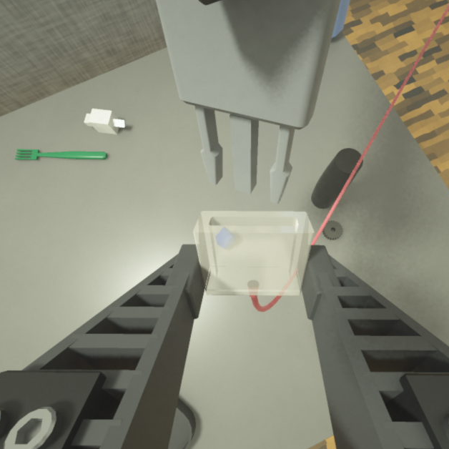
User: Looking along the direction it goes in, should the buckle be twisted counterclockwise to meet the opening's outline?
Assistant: Yes.
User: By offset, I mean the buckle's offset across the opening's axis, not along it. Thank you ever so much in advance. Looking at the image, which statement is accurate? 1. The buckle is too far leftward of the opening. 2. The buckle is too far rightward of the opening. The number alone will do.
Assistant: 1
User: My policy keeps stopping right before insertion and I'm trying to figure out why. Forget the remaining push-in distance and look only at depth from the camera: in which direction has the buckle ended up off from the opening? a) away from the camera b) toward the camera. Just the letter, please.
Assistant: a
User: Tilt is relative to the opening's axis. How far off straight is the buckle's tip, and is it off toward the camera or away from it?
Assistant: 20°, away from the camera
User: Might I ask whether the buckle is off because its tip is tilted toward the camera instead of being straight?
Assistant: No
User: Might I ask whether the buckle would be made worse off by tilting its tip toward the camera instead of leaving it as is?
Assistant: No
